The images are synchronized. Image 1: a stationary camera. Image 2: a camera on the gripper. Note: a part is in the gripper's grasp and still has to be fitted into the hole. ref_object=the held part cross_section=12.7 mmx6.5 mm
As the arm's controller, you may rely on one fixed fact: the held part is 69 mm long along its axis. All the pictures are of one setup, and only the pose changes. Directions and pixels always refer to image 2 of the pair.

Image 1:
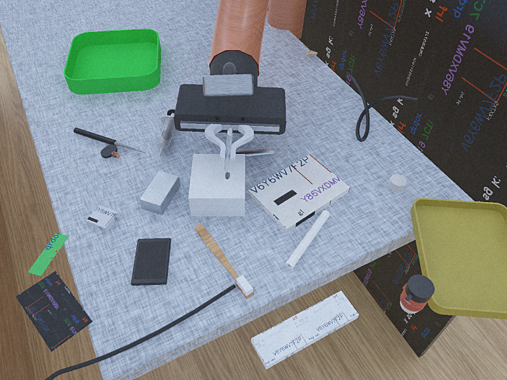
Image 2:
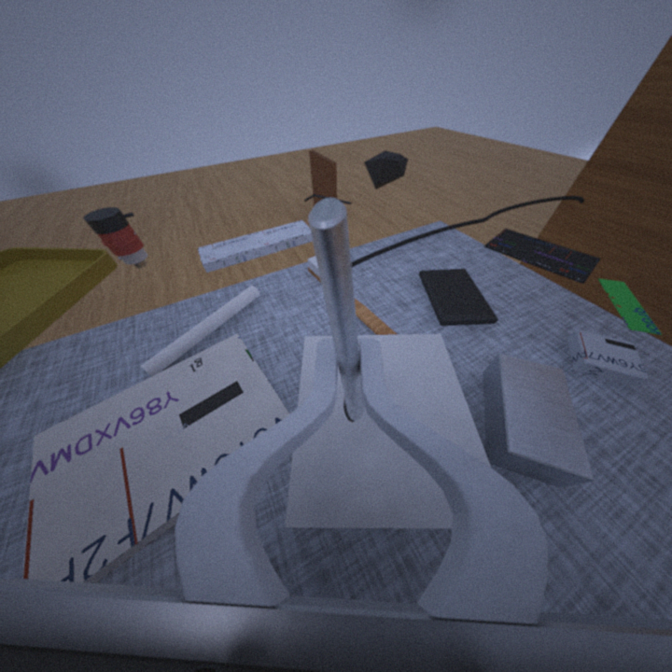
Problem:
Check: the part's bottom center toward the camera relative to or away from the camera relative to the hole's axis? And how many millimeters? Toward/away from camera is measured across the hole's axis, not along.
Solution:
Toward, 4 mm
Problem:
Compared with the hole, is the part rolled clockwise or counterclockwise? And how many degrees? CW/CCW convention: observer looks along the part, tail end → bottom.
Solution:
Clockwise, 2°
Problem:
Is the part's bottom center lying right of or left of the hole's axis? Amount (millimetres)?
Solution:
Right, 1 mm
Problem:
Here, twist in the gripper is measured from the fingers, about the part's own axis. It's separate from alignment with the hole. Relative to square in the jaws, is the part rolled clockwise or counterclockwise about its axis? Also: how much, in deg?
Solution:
0°
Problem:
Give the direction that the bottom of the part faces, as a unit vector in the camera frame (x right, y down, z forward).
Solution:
[0.14, 0.68, 0.72]

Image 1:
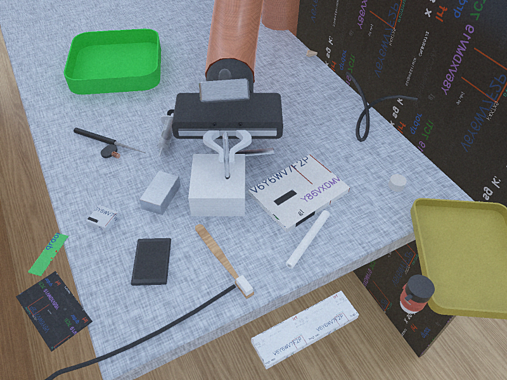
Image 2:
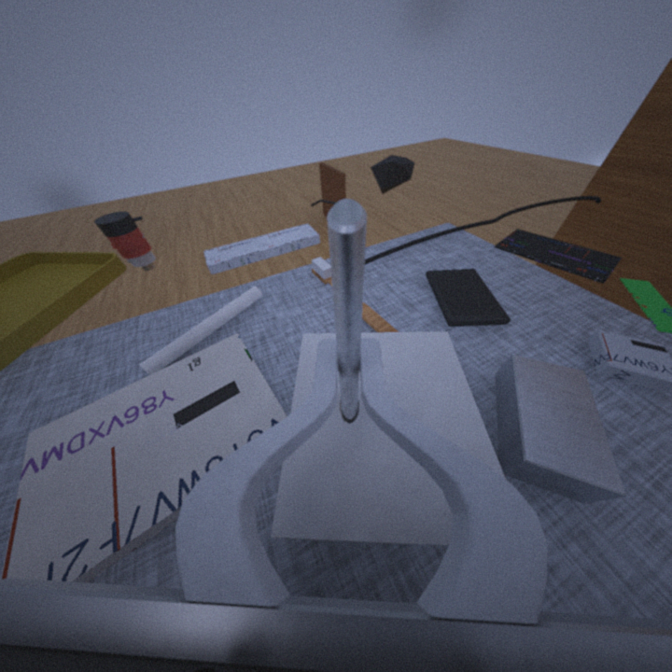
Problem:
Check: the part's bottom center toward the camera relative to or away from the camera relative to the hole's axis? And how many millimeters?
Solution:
0 mm
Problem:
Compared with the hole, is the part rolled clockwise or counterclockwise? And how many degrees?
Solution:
0°
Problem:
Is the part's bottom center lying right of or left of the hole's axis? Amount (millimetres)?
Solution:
0 mm
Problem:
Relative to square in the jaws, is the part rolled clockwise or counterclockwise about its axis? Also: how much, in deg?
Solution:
0°
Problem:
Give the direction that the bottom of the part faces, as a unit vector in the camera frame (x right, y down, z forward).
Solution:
[0.06, 0.66, 0.75]

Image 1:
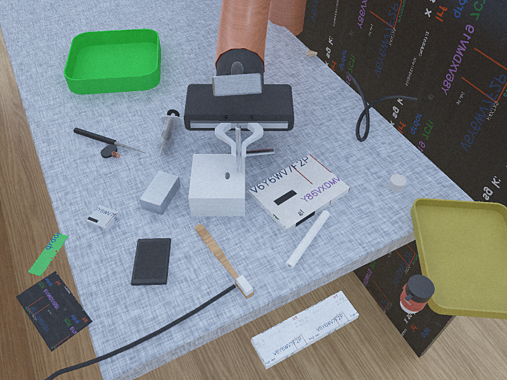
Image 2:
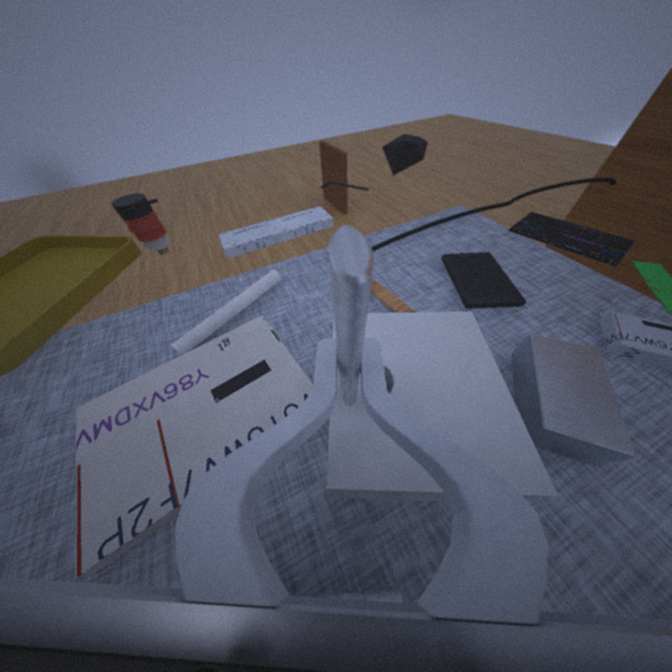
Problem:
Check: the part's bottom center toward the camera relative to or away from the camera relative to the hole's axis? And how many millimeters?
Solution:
Toward, 9 mm
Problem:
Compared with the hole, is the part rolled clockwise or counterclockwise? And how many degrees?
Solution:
Counterclockwise, 8°
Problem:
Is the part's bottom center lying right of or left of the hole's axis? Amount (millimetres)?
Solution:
Left, 14 mm
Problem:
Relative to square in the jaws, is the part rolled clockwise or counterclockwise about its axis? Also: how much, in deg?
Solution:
Counterclockwise, 8°
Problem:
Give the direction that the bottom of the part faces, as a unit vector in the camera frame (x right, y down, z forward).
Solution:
[0.05, 0.50, 0.86]

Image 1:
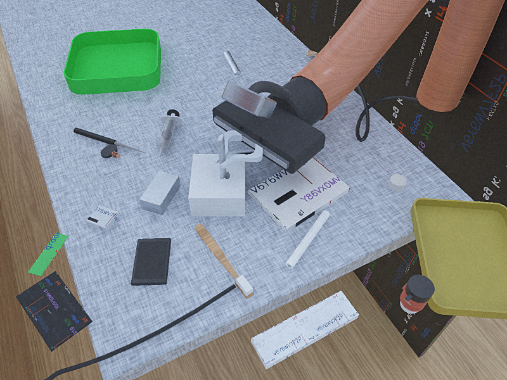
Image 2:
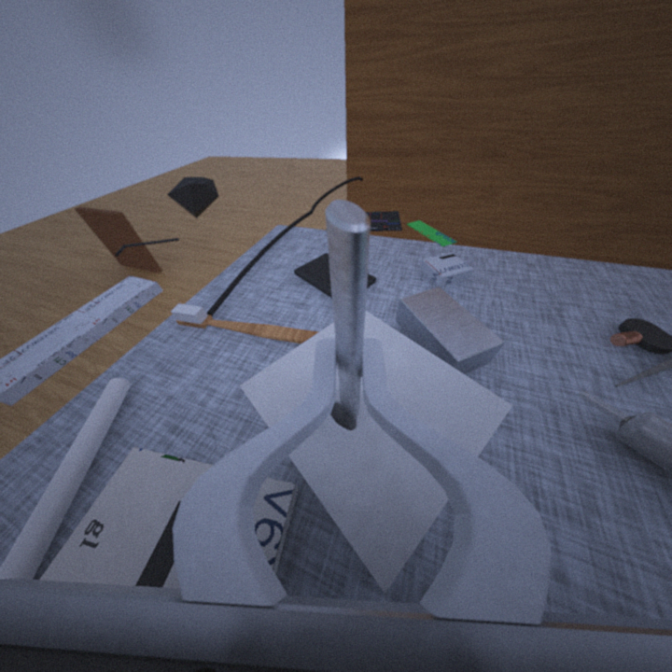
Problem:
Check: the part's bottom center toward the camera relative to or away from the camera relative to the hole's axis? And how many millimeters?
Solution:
Away, 4 mm
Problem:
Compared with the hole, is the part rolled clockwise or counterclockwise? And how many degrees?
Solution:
Clockwise, 24°
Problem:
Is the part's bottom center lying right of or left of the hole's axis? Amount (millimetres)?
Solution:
Right, 3 mm
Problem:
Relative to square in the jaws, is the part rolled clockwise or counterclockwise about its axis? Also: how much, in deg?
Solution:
Counterclockwise, 19°
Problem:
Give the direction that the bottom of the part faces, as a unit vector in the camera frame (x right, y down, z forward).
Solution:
[0.06, 0.66, 0.75]
